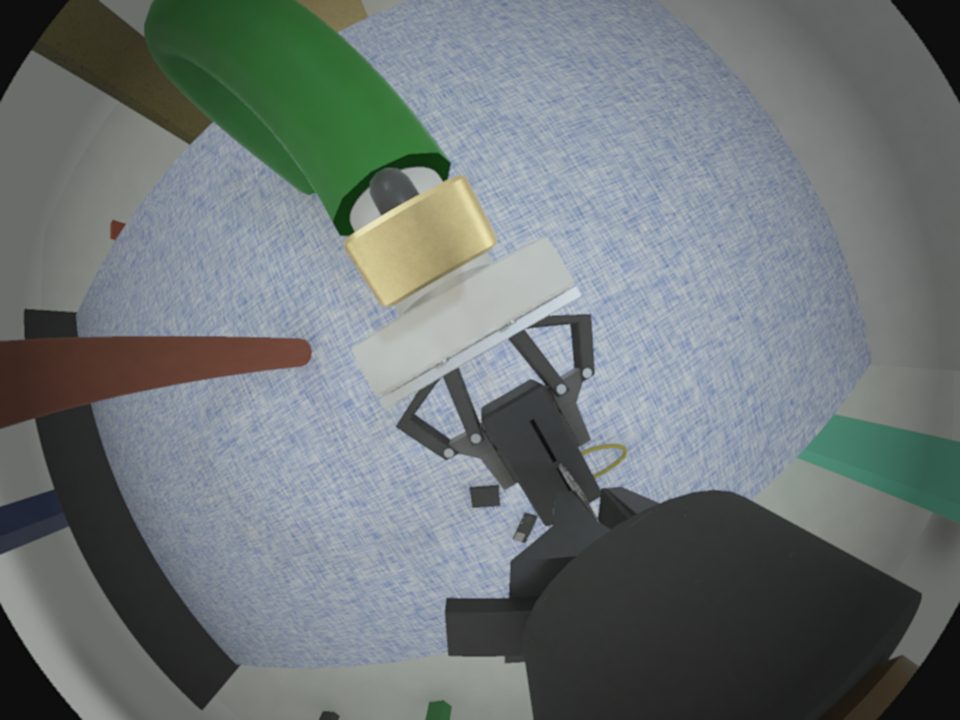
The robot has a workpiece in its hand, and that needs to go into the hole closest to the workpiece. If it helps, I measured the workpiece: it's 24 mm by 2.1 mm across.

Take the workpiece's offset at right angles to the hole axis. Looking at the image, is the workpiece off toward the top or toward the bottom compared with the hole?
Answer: It's off toward the top of the image.
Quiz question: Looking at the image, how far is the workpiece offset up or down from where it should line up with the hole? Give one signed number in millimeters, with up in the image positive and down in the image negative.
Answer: +2.7 mm
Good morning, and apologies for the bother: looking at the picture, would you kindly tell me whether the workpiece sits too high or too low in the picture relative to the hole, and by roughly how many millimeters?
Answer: Too high, by 2.7 mm
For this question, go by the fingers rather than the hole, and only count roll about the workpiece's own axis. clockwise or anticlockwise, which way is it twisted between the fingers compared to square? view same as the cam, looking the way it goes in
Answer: anticlockwise
